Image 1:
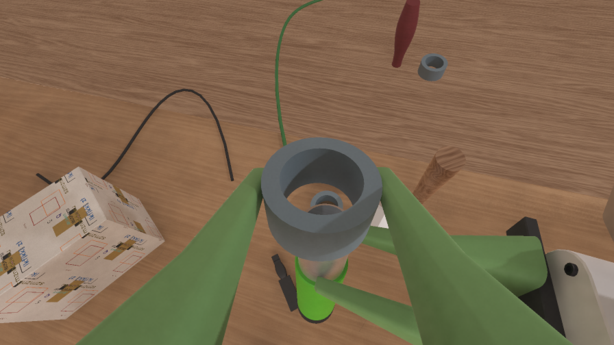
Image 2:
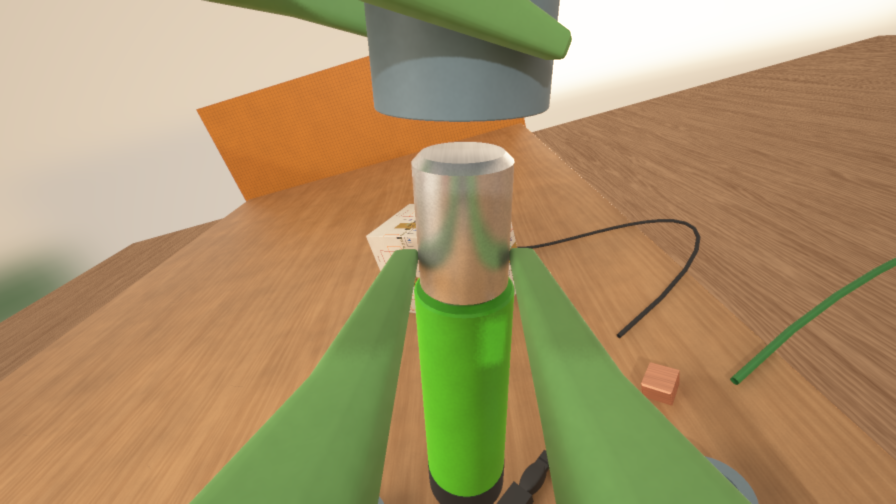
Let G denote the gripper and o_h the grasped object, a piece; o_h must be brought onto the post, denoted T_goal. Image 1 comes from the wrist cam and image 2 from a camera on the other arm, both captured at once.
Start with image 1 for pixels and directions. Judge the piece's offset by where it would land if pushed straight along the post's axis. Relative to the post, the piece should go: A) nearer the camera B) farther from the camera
A

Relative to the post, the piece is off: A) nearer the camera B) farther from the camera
B

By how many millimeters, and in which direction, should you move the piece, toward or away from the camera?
0.6 mm toward the camera

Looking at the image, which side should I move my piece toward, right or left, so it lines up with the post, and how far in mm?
Right, 3.5 mm
